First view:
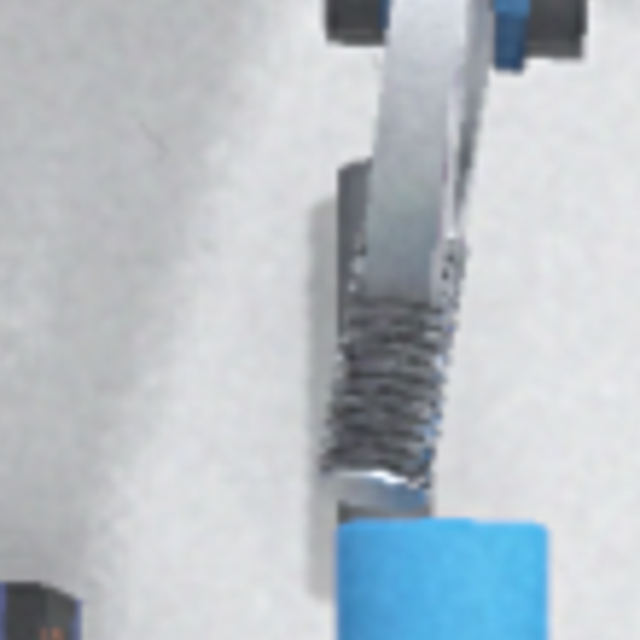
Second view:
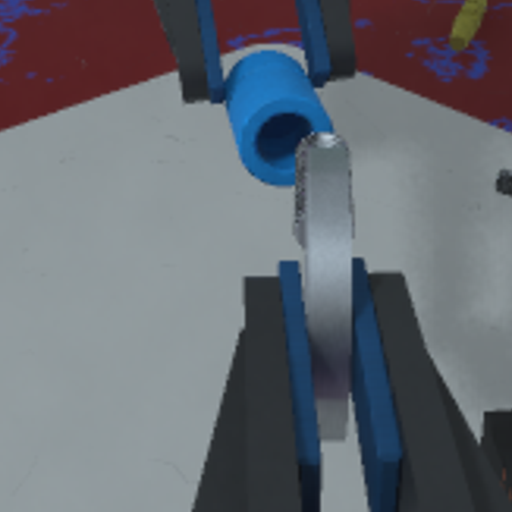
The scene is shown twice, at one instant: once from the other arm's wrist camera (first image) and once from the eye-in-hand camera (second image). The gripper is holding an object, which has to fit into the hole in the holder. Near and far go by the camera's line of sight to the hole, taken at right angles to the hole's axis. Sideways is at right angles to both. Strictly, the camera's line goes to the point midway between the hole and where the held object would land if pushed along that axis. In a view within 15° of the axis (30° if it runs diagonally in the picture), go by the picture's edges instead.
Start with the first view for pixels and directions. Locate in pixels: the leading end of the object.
(370, 494)
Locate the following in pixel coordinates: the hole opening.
(442, 524)
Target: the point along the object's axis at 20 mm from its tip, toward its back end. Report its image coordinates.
(417, 218)
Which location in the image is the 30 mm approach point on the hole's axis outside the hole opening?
(438, 77)
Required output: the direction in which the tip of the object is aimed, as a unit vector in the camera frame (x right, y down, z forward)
[-0.17, 0.96, -0.22]
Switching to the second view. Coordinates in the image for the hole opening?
(286, 142)
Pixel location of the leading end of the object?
(322, 153)
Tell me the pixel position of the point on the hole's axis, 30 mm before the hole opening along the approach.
(322, 232)
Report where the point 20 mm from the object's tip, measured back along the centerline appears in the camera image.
(324, 241)
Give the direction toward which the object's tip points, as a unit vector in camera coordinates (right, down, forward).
[0.05, -0.61, 0.79]
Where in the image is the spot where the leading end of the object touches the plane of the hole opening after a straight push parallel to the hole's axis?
(319, 148)
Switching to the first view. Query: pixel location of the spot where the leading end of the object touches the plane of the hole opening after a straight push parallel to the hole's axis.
(370, 525)
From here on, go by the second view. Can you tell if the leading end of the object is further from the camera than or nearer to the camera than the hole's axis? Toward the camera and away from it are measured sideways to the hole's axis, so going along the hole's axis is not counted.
further
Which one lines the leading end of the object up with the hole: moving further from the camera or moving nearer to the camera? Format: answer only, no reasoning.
nearer
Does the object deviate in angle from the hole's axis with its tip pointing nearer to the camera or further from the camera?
nearer
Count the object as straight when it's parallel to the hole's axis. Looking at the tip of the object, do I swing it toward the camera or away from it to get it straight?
Away
